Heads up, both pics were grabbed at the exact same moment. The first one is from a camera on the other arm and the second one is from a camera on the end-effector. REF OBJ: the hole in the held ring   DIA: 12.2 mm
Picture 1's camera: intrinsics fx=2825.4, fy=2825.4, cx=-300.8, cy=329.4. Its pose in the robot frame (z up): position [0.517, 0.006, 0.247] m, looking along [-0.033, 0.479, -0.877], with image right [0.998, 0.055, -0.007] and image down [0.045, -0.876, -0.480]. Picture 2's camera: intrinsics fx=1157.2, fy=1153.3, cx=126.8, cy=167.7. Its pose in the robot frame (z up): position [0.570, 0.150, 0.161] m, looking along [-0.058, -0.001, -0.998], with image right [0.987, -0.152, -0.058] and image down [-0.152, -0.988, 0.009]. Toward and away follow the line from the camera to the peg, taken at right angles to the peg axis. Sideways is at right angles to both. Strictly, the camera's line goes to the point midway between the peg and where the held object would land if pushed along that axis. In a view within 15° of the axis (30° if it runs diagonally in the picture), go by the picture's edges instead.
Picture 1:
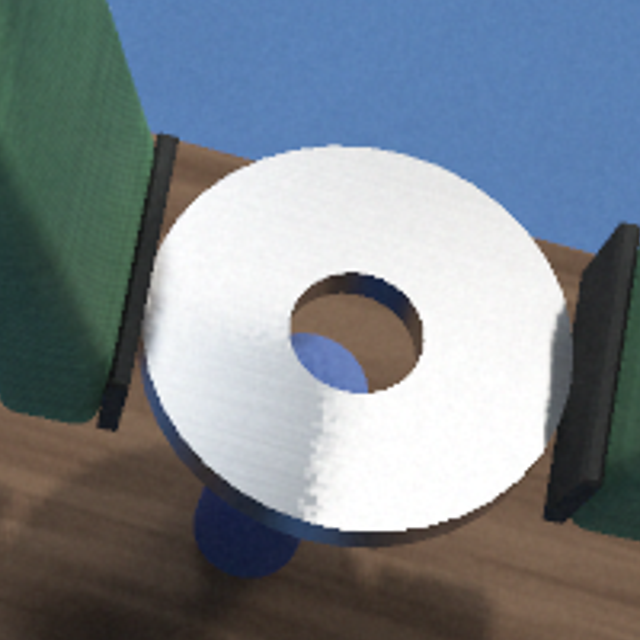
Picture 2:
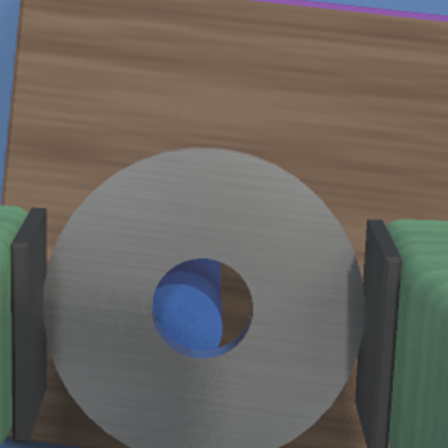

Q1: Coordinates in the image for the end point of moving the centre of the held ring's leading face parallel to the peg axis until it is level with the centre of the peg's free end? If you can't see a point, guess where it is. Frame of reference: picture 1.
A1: (345, 358)
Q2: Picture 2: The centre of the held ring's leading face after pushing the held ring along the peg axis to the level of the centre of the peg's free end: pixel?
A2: (202, 298)
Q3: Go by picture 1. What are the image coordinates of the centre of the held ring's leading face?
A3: (348, 352)
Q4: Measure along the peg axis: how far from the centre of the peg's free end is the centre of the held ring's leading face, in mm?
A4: 1.4 mm
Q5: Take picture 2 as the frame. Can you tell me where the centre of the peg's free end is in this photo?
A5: (177, 327)
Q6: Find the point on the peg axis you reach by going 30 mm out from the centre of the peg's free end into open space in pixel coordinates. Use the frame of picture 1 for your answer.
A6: (360, 263)
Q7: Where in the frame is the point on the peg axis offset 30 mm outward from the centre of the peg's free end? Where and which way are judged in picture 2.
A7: (168, 410)
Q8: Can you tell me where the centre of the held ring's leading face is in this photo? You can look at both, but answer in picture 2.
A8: (202, 301)
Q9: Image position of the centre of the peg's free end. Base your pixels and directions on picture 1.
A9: (305, 390)
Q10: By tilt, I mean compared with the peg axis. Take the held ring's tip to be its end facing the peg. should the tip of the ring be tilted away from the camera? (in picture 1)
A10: yes
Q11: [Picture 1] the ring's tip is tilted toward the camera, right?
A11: yes
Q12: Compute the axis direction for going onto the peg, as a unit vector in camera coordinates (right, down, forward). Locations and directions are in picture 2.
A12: [0.07, -0.14, 0.99]
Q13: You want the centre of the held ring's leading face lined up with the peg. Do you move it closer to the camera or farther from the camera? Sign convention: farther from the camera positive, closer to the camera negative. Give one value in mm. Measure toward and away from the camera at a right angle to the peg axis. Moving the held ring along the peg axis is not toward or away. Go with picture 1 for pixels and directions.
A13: -4.5
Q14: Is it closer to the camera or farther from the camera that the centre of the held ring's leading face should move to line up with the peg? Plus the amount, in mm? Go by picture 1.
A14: closer, 4.5 mm
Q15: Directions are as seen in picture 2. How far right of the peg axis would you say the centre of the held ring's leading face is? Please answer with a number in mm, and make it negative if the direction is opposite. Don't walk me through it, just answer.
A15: 2.9
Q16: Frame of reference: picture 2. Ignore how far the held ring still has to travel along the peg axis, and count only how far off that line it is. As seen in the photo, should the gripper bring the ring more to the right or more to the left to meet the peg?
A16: It should bring it more to the left.
